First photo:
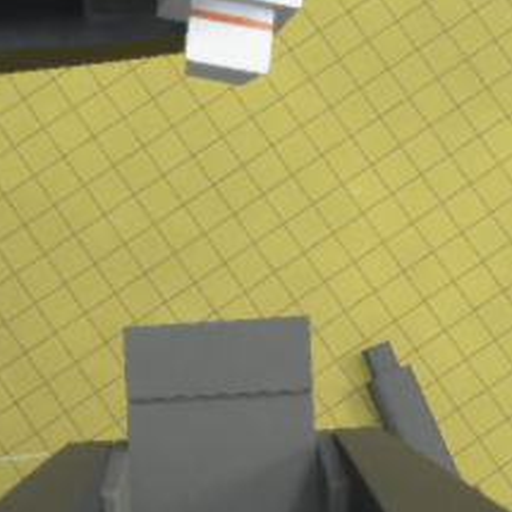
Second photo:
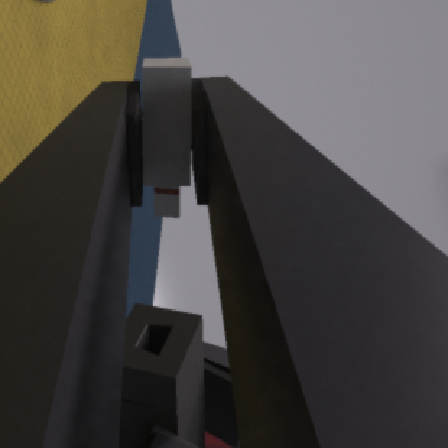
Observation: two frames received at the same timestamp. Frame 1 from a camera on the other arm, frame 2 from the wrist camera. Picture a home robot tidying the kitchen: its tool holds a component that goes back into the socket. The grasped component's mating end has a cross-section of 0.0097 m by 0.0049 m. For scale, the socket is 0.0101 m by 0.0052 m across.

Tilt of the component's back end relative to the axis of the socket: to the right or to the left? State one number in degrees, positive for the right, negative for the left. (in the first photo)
8
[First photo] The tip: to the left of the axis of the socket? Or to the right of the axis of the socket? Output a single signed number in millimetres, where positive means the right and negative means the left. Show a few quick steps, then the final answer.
Tip at [220, 73], socket at [215, 331]
Gap along the axis ≈ 29.2 mm
Pushed straight in, it lands at [232, 326]
Its miss has a component of 17.0 px to the right
Scale that way ≈ 8.69 px/mm
Offset = 17.0 / 8.69 = 2.0 mm
Answer: 2.0
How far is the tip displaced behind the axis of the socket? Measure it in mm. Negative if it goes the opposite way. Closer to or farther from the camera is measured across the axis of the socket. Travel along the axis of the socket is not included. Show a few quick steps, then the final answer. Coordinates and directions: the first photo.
The first photo: tip at [220, 73], socket at [215, 331]
The second photo: tip at [166, 210], socket at [154, 337]
Let g be the gap along the axis, d the offset away from the first photo's camera, and s the offset to the right in the first photo
s ≈ 2.0 mm
In the first photo it looks 29.4 mm out along the axis: 0.99 g - 0.15 d = 29.4
In the second photo it looks 3.7 mm across the axis (right is positive): -0.94 d + 0.35 s = 3.7
Solving: g = 29.2 mm, d = -3.2 mm
Answer: -3.2
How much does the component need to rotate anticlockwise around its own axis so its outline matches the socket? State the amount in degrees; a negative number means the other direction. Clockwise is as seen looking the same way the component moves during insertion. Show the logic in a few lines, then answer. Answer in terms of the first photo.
Across its tip, its midline runs from [182, 66] to [257, 80]
Matched to the socket, that would run from [181, 71] to [259, 75]
So it's rolled about 18° anticlockwise
Answer: -18
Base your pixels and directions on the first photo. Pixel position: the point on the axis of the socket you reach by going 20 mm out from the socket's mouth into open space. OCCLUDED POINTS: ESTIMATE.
[207, 163]
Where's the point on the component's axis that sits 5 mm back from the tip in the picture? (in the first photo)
[224, 30]
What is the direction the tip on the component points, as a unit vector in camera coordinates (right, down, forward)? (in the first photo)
[-0.10, 1.00, -0.01]
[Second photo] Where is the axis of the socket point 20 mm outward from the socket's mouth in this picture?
[149, 253]
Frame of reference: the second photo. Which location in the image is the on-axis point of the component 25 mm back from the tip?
[166, 84]
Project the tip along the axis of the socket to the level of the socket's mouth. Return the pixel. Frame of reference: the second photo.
[171, 334]
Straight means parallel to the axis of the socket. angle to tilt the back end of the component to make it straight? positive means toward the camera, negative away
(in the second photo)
+8°
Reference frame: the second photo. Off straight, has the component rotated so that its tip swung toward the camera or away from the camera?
Toward the camera
